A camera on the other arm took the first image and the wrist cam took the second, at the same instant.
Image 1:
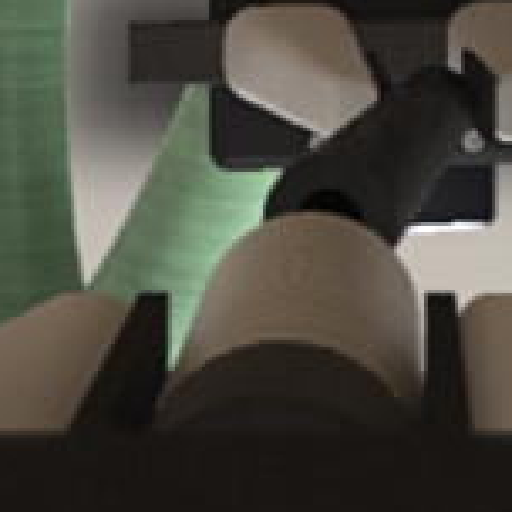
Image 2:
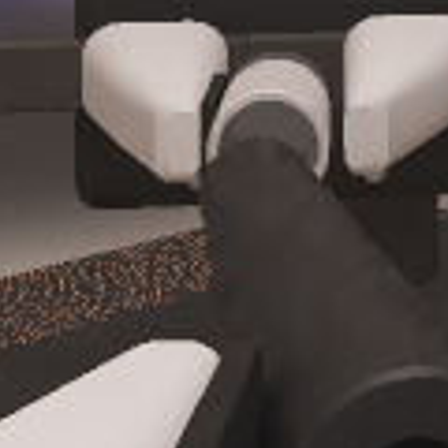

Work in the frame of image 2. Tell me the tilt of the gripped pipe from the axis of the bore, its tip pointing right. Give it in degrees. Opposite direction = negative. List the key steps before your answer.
Tip at (256, 194)
50 mm back along its center line: (296, 273)
If it were straight, that would be at (226, 339)
The difference has a component of 69.8 px right
At about 10.96 px/mm, that's 69.8 / 10.96 = 6.4 mm
Its tail end leans asin(6.4 / 50) = 7° that way, so its tip points left
=> -7
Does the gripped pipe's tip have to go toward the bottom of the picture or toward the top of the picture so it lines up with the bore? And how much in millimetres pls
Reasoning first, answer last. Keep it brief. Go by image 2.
Tip at (256, 194), bore at (268, 150)
Gap along the axis ≈ 30.2 mm
Pushed straight in, it lands at (268, 139)
Its miss has a component of 11.3 px toward the top of the picture
Scale that way ≈ 6.86 px/mm
Offset = 11.3 / 6.86 = 1.6 mm
=> 1.6 mm down
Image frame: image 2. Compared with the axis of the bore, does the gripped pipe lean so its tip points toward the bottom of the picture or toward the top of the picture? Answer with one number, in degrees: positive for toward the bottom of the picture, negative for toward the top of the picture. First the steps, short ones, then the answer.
Tip at (256, 194)
50 mm back along its center line: (296, 273)
If it were straight, that would be at (226, 339)
The difference has a component of 59.9 px toward the top of the picture
At about 10.82 px/mm, that's 59.9 / 10.82 = 5.5 mm
Its tail end leans asin(5.5 / 50) = 6° that way, so its tip points toward the bottom of the picture
=> 6
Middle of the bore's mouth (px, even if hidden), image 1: (310, 321)
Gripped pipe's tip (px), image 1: (329, 223)
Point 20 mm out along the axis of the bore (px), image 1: (324, 240)
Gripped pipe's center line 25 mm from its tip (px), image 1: (366, 182)
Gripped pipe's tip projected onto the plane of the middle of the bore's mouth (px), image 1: (309, 342)
